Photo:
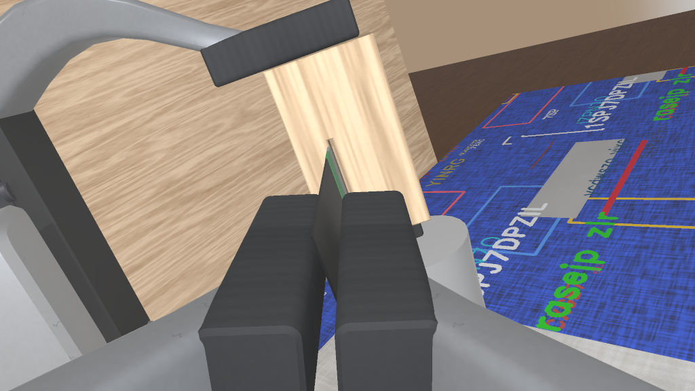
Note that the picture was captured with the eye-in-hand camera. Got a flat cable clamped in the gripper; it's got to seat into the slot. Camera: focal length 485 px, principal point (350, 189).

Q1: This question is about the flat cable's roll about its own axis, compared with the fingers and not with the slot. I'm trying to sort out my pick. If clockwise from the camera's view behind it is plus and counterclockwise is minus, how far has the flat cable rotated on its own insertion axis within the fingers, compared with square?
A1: -16°
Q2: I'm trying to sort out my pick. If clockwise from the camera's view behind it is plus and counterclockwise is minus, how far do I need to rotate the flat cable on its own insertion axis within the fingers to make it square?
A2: 16°
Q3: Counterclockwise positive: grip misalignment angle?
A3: +16°
